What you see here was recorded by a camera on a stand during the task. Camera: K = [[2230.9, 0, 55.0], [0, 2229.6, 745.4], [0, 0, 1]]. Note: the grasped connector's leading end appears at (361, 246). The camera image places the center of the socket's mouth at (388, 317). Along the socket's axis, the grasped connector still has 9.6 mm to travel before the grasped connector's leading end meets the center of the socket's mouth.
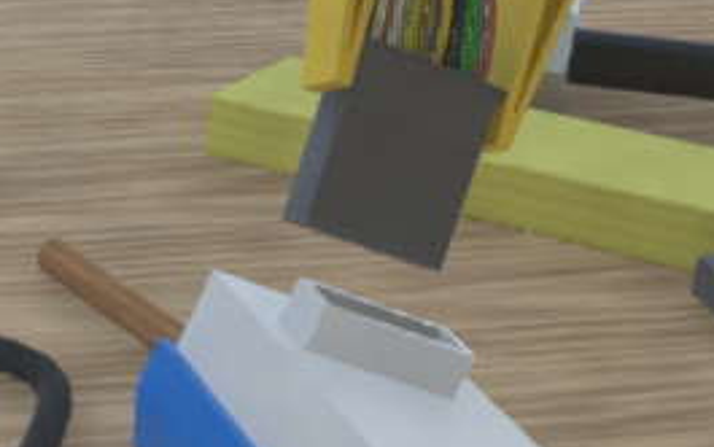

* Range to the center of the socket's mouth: 38.0 cm
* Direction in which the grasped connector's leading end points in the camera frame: [-0.30, 0.93, 0.21]
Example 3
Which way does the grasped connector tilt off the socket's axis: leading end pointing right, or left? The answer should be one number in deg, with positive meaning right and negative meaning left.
9
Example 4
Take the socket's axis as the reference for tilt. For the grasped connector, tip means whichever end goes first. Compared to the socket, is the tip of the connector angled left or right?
Right.
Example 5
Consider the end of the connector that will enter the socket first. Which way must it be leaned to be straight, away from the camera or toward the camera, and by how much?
Away from the camera, 13°
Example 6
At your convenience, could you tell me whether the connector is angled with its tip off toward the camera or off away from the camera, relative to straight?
Toward
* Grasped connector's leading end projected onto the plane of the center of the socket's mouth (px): (334, 300)
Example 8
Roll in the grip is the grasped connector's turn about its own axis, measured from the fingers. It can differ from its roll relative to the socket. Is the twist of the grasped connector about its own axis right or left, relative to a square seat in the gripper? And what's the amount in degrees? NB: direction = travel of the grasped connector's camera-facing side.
0°
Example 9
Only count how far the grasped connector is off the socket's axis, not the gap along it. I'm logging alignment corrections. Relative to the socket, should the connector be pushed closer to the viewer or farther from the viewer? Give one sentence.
It should be pushed farther from the viewer.
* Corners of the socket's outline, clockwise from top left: (309, 282), (442, 329), (465, 351), (330, 304)
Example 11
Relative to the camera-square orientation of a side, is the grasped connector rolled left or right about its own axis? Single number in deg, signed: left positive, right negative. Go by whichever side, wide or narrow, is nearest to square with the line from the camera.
-30
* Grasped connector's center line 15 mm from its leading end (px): (391, 154)
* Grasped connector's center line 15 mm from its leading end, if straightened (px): (404, 160)
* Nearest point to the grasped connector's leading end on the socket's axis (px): (415, 264)
